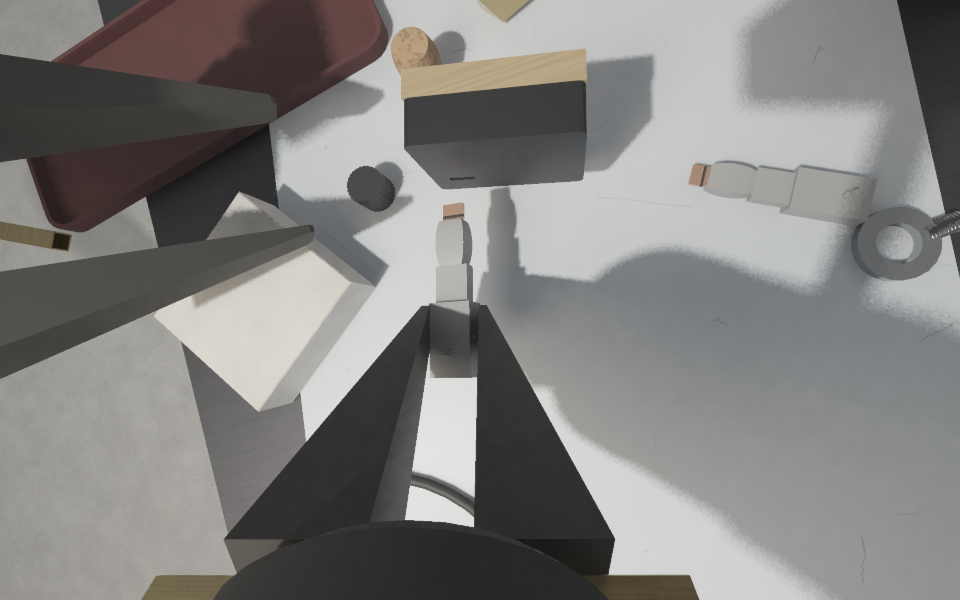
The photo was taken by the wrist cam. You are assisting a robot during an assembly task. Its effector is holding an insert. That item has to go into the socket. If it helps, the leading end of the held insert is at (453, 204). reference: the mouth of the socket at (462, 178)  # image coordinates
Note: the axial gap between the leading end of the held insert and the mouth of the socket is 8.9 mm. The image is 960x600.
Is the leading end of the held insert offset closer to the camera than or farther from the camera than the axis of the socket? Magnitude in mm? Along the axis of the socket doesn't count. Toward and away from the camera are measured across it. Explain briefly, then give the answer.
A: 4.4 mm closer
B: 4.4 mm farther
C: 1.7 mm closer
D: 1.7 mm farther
Leading end at (453, 204), socket at (462, 178)
Gap along the axis ≈ 8.9 mm
Pushed straight in, it lands at (453, 182)
Its miss has a component of 3.5 px farther from the camera
Scale that way ≈ 0.79 px/mm
Offset = 3.5 / 0.79 = 4.4 mm
Final answer: B
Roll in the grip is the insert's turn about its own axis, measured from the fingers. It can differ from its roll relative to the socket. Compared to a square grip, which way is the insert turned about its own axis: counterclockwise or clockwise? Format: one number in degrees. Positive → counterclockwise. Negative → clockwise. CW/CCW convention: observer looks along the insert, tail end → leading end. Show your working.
Across its leading end, its midline runs from (444, 205) to (462, 202)
Square in the fingers, that would run from (443, 204) to (463, 204)
So it's rolled about 23° counterclockwise
Final answer: +23
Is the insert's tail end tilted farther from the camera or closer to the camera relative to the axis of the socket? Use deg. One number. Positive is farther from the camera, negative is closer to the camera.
-4
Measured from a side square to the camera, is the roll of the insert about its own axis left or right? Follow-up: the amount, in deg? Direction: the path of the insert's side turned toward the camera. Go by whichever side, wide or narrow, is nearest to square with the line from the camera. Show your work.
Across its leading end, its midline runs from (444, 205) to (462, 202)
Square to the camera, that would run from (443, 204) to (463, 204)
So it's rolled about 26° left
Final answer: Left, 26°
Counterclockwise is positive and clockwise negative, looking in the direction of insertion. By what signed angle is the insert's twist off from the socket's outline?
+12°
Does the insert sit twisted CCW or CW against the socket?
It sits twisted 12° CCW.
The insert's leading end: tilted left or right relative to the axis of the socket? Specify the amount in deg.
0°
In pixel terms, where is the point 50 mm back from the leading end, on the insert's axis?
(454, 330)
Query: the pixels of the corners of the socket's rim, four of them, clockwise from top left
(449, 178), (474, 176), (475, 178), (451, 180)
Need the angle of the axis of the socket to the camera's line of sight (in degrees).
72°
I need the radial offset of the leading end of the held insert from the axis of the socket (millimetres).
5.7 mm
